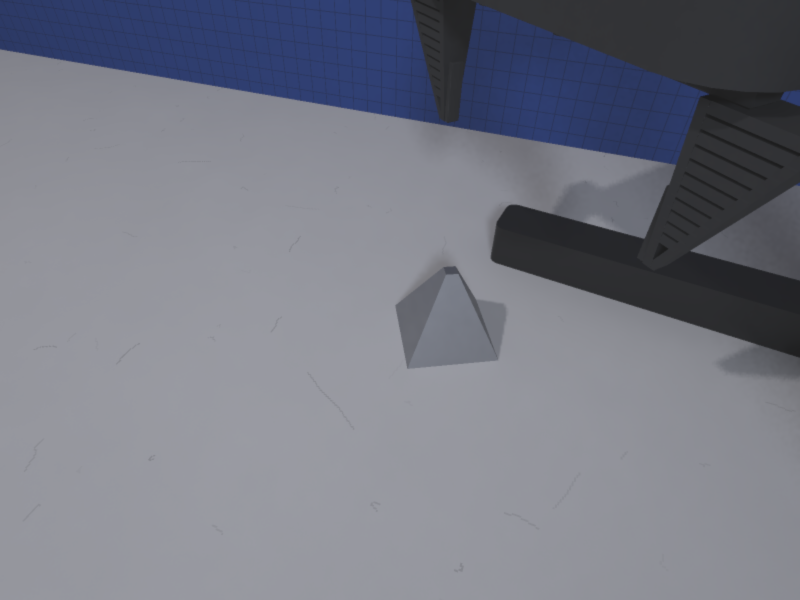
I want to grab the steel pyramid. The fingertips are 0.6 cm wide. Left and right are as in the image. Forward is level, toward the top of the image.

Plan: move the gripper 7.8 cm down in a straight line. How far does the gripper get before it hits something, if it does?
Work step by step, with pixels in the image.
Path of the gripper's tip: (530, 176) to (499, 326)
Height above the table: 9.0 cm to 1.2 cm
Nothing is in the way.
Answer: All the way
